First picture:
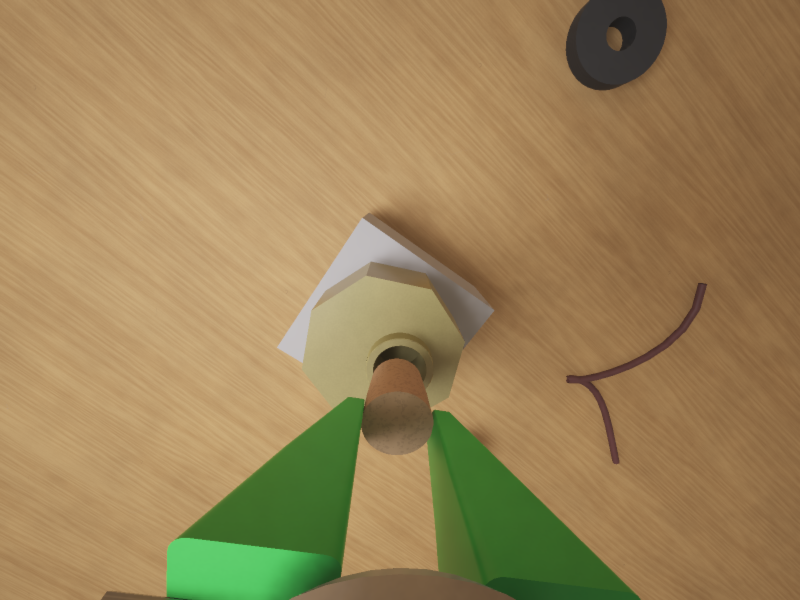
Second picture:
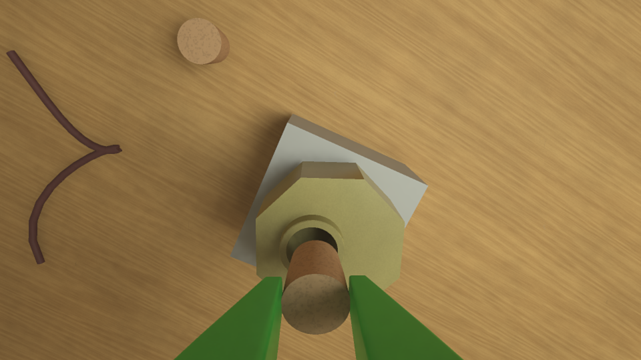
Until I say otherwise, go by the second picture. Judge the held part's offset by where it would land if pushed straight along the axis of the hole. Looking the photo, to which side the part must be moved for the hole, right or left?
Left
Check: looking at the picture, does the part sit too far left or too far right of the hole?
Too far right
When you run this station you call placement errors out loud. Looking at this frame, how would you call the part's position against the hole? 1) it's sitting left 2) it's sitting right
2
